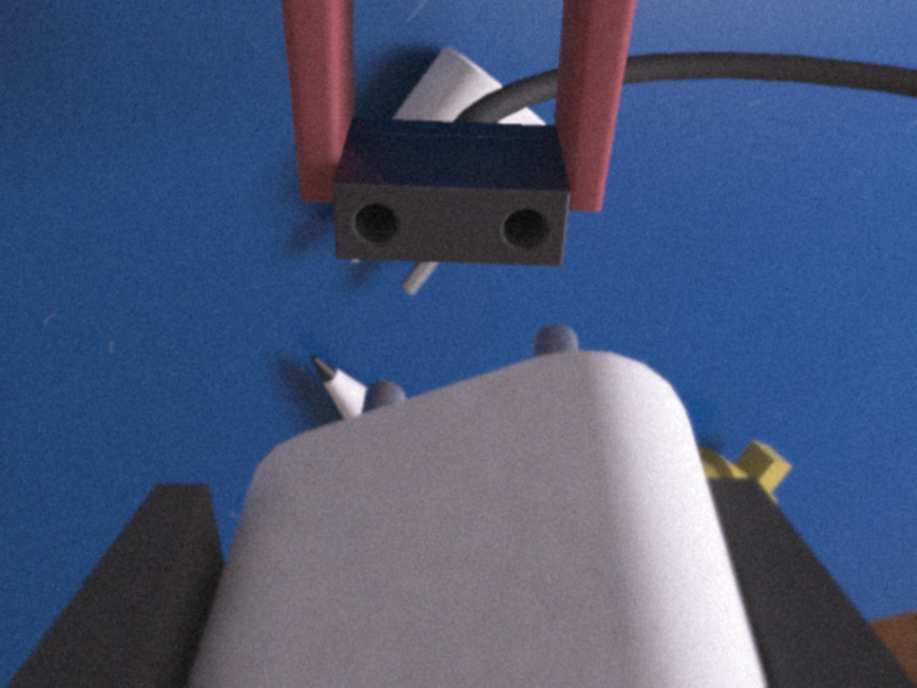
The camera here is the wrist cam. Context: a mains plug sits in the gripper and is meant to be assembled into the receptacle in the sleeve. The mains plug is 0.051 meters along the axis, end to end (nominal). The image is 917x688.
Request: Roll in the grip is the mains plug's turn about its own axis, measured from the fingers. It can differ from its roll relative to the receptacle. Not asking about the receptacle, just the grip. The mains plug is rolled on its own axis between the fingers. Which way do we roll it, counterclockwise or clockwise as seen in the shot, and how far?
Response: Clockwise, 22°
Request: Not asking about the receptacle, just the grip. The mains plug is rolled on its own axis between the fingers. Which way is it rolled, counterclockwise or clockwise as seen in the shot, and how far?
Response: Counterclockwise, 22°
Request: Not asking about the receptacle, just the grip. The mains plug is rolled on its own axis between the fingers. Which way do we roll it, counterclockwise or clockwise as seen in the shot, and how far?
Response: Clockwise, 22°
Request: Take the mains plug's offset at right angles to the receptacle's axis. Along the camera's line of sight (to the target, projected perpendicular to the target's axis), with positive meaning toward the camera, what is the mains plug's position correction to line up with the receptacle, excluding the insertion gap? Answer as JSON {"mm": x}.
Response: {"mm": 2.0}
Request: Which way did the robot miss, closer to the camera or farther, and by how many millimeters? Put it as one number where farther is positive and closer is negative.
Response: +2.0 mm
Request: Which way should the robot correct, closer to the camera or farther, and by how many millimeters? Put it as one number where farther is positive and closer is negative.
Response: -2.0 mm
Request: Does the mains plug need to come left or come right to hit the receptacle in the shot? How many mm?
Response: Left, 2.2 mm
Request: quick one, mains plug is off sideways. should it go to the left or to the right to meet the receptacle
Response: to the left
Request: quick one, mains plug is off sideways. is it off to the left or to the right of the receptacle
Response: to the right
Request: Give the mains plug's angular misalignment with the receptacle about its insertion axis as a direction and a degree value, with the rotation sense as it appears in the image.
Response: anticlockwise 25 deg
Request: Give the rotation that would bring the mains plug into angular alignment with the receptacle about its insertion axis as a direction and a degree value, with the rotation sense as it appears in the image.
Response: clockwise 25 deg
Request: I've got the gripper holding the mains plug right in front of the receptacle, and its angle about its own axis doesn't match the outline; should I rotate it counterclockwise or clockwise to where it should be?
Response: Rotate it 25° clockwise.
